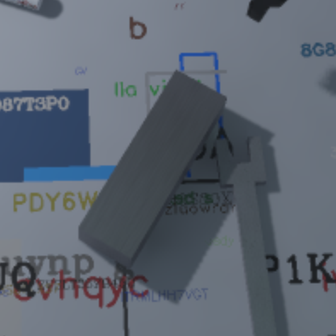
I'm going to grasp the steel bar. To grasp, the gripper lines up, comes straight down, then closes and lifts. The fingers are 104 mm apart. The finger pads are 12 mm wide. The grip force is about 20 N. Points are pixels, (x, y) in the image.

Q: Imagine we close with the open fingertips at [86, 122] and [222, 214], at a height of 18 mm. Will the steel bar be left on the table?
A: No
